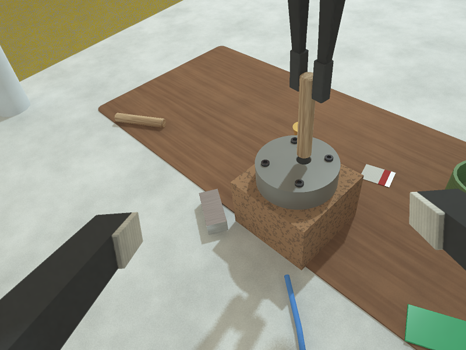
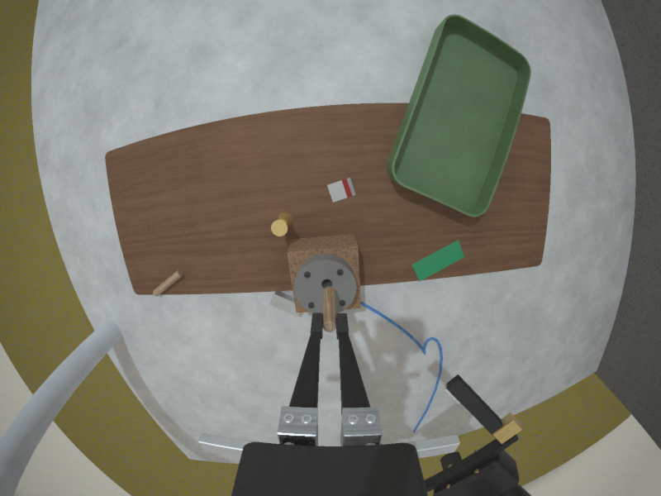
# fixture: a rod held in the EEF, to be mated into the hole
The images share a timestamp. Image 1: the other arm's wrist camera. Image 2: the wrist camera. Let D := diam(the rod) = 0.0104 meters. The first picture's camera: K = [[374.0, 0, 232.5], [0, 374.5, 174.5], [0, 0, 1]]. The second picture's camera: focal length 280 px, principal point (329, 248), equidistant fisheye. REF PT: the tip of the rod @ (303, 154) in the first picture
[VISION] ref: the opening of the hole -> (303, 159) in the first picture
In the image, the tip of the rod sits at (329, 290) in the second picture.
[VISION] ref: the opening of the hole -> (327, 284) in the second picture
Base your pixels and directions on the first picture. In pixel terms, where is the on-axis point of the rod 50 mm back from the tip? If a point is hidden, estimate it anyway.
(307, 94)
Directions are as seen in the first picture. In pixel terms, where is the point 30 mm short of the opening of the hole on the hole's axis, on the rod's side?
(305, 126)
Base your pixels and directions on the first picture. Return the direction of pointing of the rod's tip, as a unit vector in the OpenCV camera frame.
[0.09, 0.71, 0.69]
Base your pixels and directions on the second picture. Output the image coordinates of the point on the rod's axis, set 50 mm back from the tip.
(329, 318)
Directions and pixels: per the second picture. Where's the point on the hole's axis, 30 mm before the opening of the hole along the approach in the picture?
(326, 298)
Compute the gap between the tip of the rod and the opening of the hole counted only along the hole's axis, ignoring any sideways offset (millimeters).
8.1 mm
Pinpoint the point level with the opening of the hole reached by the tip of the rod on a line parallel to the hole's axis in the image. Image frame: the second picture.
(329, 286)
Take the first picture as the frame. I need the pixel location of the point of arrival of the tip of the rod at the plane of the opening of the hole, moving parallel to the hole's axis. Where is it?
(303, 162)
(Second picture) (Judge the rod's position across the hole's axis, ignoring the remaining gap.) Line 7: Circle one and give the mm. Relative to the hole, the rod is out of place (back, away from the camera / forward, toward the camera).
Back, away from the camera, 2.9 mm
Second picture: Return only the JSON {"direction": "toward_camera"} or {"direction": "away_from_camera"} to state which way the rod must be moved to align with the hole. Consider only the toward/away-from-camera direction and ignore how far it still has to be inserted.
{"direction": "toward_camera"}
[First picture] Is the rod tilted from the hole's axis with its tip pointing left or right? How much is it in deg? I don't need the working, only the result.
0 degrees
